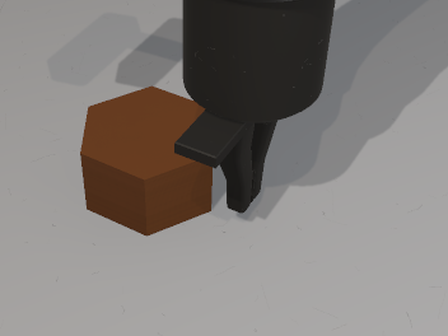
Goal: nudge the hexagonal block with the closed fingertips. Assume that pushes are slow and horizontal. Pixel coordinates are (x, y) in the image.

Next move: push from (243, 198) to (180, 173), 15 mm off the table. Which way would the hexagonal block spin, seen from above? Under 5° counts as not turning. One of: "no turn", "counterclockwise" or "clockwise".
no turn
